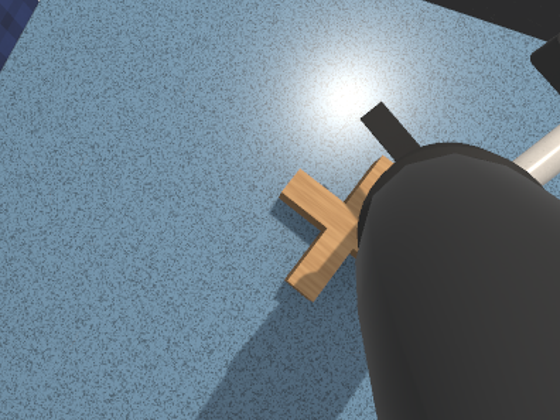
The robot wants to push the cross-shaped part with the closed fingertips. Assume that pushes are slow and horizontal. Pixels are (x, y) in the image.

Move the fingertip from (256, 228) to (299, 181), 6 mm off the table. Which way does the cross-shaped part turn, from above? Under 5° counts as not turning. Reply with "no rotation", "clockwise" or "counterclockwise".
clockwise
